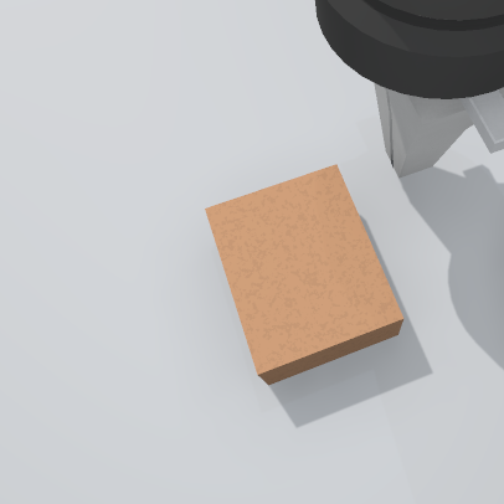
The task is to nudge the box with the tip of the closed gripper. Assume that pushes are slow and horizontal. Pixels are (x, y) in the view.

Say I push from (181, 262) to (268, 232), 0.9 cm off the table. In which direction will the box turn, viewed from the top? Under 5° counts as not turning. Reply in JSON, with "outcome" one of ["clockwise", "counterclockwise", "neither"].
{"outcome": "clockwise"}
